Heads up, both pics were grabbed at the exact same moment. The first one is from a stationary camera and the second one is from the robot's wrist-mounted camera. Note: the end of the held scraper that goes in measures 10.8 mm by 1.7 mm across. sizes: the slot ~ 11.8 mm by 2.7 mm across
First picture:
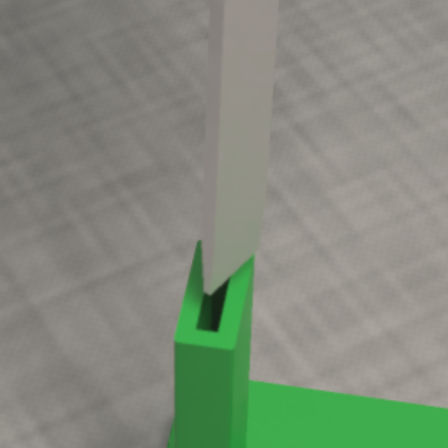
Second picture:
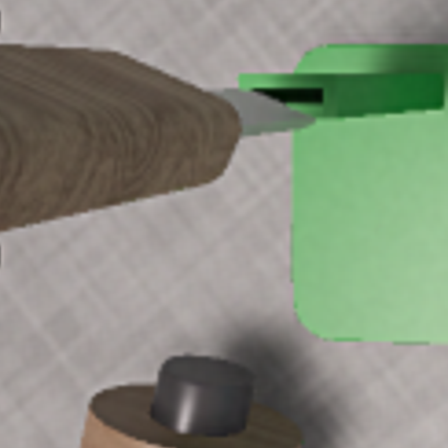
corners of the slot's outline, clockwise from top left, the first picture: (212, 254), (234, 257), (218, 332), (195, 329)
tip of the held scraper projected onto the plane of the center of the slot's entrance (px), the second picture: (293, 107)
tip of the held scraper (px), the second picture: (284, 107)
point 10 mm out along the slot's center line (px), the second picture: (259, 97)
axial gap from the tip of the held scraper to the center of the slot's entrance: 3.2 mm
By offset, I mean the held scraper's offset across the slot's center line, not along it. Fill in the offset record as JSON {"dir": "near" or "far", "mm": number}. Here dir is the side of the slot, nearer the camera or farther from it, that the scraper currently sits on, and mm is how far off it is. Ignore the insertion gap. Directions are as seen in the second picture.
{"dir": "near", "mm": 0.9}
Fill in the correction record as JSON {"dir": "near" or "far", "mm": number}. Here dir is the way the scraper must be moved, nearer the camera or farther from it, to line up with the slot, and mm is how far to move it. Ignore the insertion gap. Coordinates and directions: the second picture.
{"dir": "far", "mm": 0.9}
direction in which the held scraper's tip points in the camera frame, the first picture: [-0.03, 0.76, 0.65]
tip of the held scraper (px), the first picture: (231, 270)
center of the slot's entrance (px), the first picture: (215, 293)
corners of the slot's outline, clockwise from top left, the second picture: (251, 87), (323, 87), (323, 105), (251, 105)
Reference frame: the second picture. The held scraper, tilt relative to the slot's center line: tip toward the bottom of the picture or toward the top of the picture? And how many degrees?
0°
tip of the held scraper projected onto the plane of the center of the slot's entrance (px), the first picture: (231, 288)
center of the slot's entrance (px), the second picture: (287, 96)
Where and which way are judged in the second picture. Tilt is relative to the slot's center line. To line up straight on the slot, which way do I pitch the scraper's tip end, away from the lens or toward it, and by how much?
Toward the lens, 9°
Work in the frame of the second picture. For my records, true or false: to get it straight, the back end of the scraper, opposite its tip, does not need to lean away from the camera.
False
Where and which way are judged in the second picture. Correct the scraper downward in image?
No
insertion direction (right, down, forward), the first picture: [-0.02, 0.65, 0.76]
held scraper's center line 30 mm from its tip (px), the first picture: (242, 50)
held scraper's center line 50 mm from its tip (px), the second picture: (177, 116)
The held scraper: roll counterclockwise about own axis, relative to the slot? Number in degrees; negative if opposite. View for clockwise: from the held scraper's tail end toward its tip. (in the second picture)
-24
